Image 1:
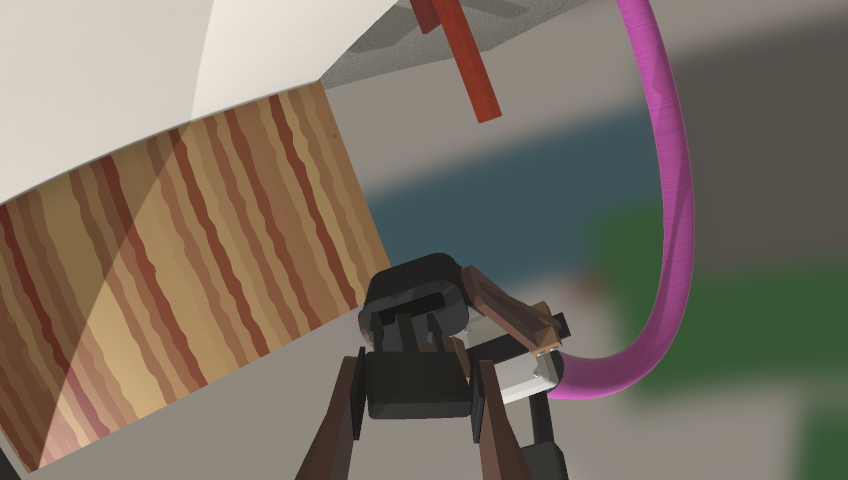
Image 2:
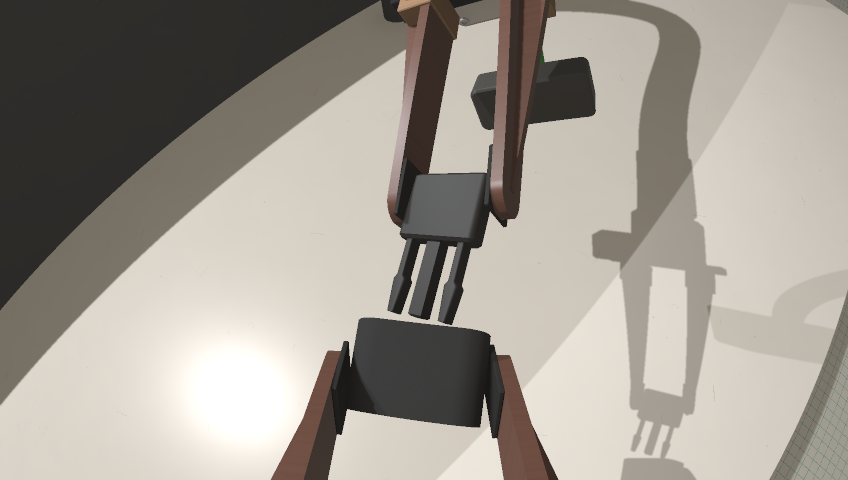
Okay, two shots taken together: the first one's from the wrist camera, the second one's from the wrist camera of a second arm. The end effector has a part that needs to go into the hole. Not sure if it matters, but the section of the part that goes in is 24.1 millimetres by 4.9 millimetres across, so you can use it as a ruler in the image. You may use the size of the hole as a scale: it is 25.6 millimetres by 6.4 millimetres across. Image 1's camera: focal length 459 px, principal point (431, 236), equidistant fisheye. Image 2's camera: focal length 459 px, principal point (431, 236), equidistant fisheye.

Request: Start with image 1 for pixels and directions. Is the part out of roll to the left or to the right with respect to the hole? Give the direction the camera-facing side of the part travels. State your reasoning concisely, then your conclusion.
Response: Across its tip, its midline runs from (370, 317) to (432, 318)
Matched to the hole, that would run from (373, 329) to (431, 306)
So it's rolled about 27° to the right
Answer: Right

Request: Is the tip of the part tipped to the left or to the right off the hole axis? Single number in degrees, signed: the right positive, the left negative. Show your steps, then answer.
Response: Tip at (402, 318)
30 mm back along its center line: (414, 372)
If it were straight, that would be at (397, 369)
The difference has a component of 16.8 px to the right
At about 3.46 px/mm, that's 16.8 / 3.46 = 4.9 mm
Its back end leans asin(4.9 / 30) = 9° that way, so its tip points to the left
Answer: -9

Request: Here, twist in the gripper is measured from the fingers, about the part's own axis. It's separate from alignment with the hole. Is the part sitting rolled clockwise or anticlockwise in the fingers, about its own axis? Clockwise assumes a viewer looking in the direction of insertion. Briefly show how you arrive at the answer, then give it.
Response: Across its tip, its midline runs from (370, 317) to (432, 318)
Square in the fingers, that would run from (370, 319) to (433, 316)
So it's rolled about 5° clockwise
Answer: Clockwise

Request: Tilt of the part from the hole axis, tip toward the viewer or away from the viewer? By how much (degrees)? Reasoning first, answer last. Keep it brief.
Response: If it were straight, the part would be seen about 30° from end-on
It's seen about 33° from end-on
Its back end leans 33 - 30 = 3° away from the viewer, so its tip points toward the viewer
Answer: 3° toward

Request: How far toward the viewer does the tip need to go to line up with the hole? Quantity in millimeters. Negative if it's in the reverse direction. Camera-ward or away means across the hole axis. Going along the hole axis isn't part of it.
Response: 1.2

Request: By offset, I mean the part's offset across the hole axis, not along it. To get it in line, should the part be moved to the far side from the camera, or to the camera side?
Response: To the camera side, 1.2 mm.

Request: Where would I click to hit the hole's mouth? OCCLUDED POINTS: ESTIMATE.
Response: (409, 309)

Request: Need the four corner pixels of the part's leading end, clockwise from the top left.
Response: (371, 311), (433, 313), (432, 324), (370, 323)

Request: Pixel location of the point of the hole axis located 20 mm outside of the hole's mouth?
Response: (407, 340)

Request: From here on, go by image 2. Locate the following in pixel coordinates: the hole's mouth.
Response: (425, 333)

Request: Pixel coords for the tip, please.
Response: (418, 317)

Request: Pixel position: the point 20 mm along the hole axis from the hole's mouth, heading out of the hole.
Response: (434, 269)

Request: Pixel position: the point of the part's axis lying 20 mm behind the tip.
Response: (435, 254)

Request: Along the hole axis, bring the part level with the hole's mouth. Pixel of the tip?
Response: (416, 332)

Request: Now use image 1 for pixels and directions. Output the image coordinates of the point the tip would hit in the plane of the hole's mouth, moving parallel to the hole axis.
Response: (402, 312)
